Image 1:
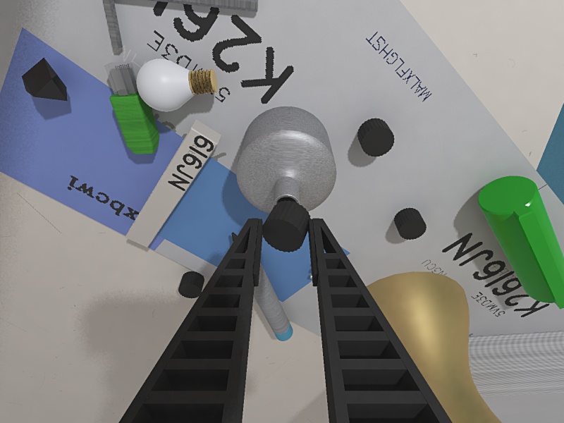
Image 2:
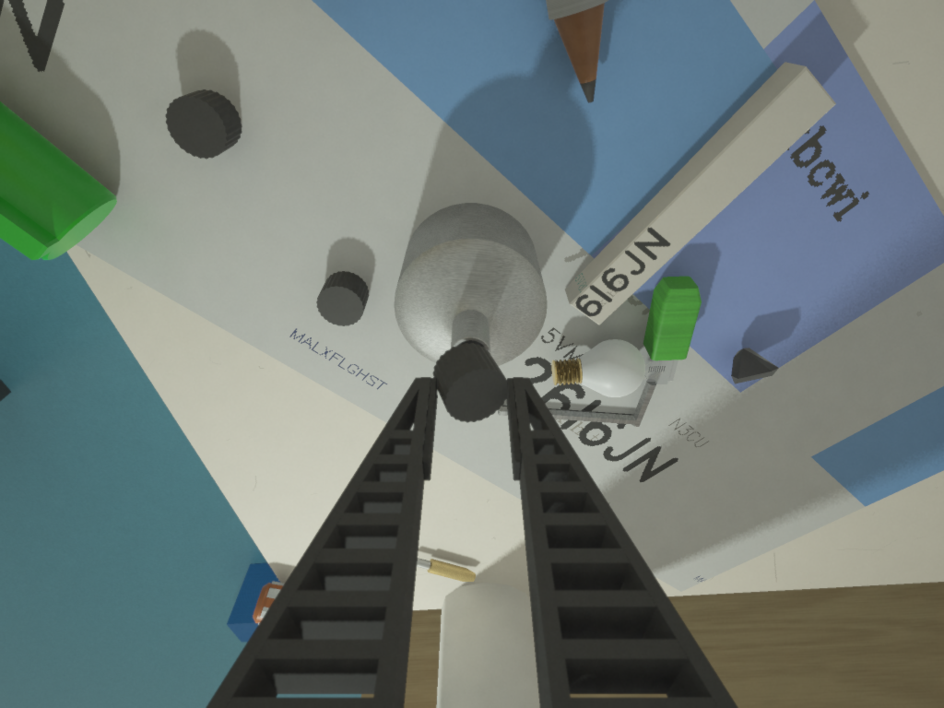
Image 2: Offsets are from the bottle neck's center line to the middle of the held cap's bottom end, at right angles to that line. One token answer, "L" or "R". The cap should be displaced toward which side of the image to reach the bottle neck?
R
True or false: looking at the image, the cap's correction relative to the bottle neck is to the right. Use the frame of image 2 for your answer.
True
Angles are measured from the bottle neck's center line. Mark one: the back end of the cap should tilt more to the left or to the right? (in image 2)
left
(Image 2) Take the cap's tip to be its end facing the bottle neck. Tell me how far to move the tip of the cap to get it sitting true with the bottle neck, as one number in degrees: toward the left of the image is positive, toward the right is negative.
-19°
